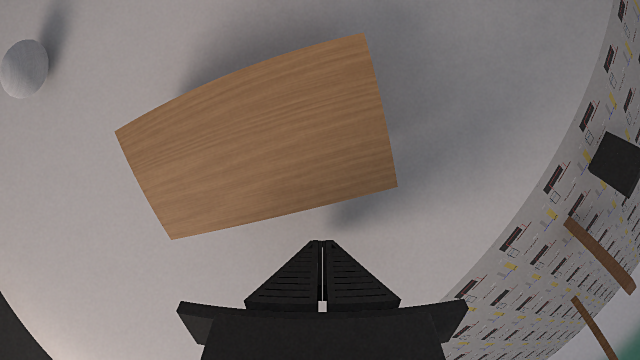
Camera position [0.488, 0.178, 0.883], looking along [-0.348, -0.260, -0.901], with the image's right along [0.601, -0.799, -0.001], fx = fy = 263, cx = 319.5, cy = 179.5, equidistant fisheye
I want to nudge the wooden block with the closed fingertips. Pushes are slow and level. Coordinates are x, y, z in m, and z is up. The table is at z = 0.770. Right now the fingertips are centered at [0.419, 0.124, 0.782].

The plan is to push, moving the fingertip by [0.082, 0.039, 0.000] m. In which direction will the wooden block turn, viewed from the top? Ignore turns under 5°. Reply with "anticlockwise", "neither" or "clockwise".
anticlockwise

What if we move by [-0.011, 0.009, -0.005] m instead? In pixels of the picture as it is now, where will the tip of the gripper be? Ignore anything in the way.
[295, 248]

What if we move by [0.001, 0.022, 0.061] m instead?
[265, 341]
